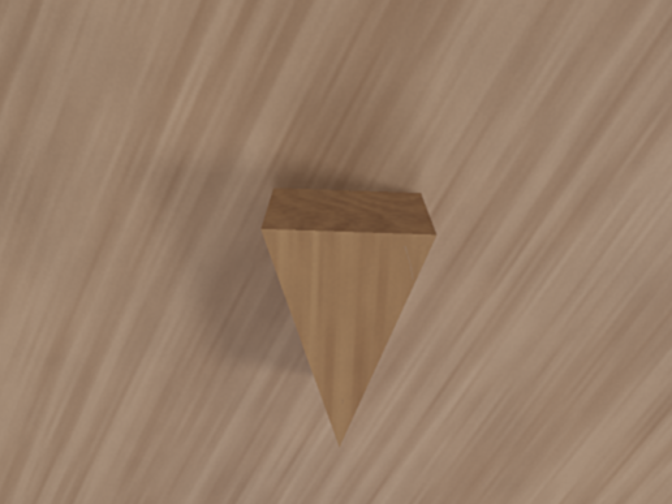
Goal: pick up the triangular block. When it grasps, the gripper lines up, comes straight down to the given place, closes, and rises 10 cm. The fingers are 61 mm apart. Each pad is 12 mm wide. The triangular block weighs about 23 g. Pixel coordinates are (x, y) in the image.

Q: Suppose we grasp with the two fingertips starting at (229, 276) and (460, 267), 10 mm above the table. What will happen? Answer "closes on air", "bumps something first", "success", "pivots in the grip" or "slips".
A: success
